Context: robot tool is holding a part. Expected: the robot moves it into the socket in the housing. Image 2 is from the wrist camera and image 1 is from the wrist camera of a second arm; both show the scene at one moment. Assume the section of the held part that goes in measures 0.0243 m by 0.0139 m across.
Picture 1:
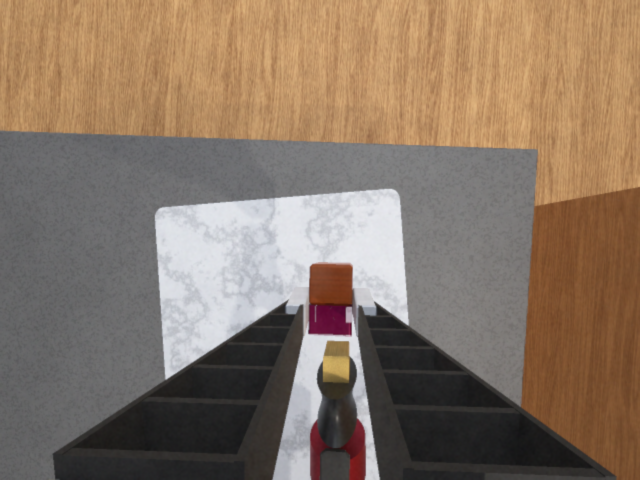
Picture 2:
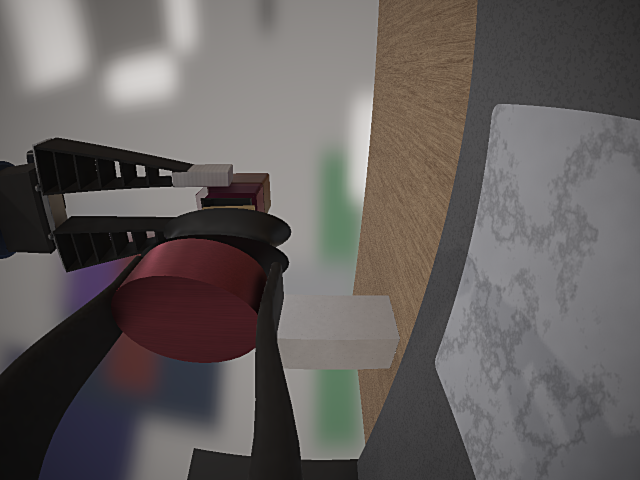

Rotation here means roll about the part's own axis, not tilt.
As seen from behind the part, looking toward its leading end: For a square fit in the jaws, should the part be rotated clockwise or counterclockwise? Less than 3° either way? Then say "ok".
ok
